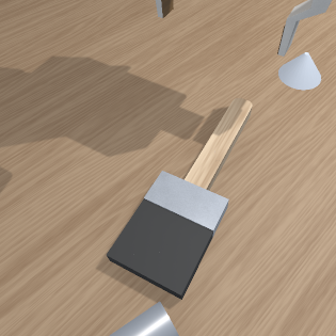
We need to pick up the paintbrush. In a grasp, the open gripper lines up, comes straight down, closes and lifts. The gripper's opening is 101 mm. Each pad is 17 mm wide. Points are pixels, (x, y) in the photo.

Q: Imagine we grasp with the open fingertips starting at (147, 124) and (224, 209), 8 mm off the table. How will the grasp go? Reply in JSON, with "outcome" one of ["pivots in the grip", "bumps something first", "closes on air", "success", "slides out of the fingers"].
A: {"outcome": "bumps something first"}
